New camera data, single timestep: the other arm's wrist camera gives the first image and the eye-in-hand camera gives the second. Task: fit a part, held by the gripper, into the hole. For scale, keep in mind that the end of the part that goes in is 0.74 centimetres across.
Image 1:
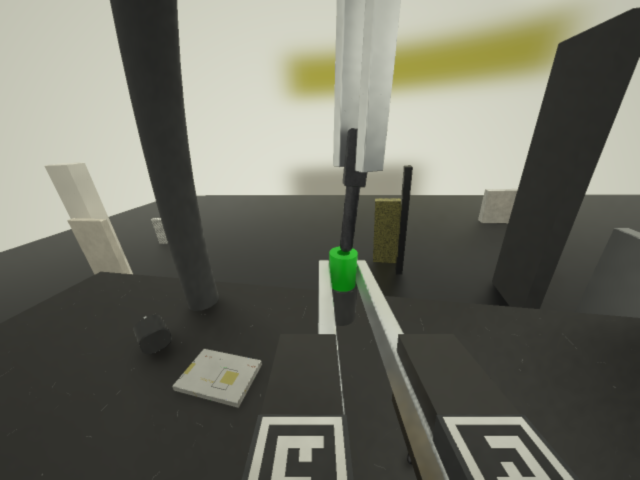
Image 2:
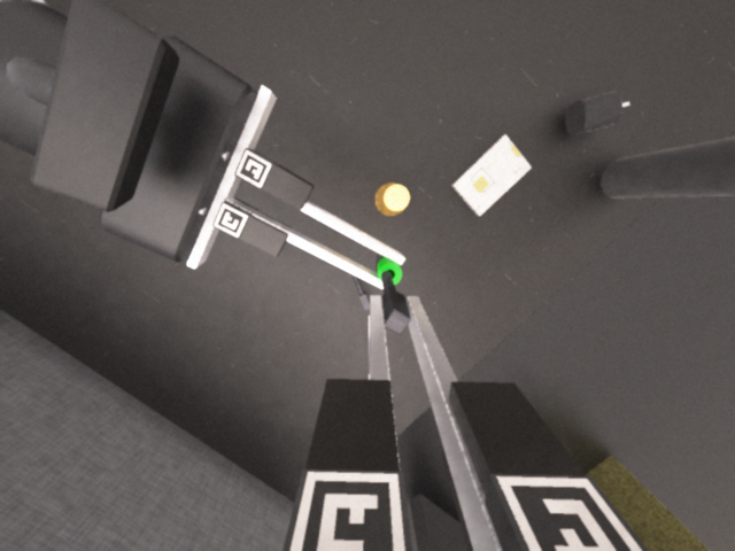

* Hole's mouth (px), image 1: (343, 252)
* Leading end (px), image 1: (345, 251)
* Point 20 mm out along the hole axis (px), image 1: (344, 220)
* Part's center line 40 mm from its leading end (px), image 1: (354, 180)
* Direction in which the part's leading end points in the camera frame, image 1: [-0.07, 0.94, 0.33]
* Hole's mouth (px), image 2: (390, 274)
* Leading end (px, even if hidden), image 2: (385, 274)
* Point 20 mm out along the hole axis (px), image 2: (392, 283)
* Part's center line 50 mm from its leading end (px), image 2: (394, 308)
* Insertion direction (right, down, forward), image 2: [0.01, -0.27, 0.96]
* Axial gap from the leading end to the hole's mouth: 2.2 mm
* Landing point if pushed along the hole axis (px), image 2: (385, 273)
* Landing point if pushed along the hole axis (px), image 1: (345, 255)

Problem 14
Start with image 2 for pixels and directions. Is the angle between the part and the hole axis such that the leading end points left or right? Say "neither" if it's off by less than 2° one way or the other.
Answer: neither

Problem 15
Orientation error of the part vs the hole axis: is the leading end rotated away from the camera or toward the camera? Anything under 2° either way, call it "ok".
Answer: Toward

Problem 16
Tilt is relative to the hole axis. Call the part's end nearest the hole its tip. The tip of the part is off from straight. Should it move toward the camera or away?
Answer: away

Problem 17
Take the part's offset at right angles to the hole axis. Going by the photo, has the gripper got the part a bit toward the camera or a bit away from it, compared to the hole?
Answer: A bit toward the camera, 1.7 mm.

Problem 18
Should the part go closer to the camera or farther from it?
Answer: Farther
